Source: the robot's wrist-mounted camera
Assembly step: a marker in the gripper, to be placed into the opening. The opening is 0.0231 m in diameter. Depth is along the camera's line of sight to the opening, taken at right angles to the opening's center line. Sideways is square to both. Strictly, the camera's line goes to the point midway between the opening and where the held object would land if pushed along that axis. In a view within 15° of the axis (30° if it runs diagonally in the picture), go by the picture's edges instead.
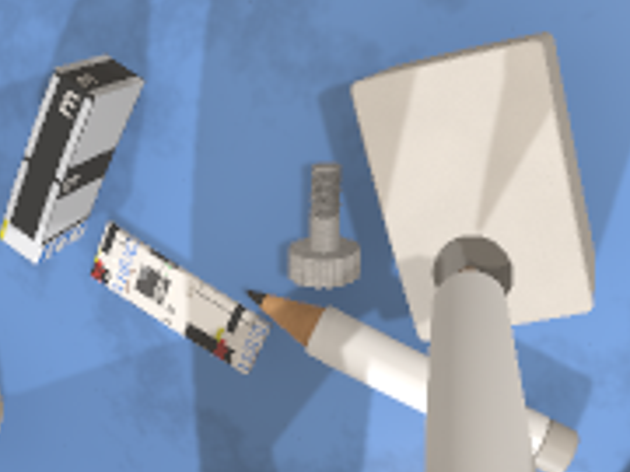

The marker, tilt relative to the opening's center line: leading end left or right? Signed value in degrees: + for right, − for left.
-9

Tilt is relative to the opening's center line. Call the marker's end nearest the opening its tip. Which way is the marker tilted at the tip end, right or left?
Left

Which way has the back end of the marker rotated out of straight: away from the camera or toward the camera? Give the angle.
Toward the camera, 5°

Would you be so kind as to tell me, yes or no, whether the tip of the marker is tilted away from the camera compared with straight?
Yes

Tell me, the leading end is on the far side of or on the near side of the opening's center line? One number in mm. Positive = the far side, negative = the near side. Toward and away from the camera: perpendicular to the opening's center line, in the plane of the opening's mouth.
-3.8

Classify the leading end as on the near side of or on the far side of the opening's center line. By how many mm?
3.8 mm to the near side
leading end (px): x=468, y=267
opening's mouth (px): x=472, y=274
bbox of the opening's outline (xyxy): [433, 235, 513, 311]
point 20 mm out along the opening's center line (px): x=460, y=301

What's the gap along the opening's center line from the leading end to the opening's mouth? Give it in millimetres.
Hard to tell from this far: roughly 0 to 13 mm. A closer look would help.
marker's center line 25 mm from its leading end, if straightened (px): x=451, y=303
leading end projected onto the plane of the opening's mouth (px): x=471, y=260
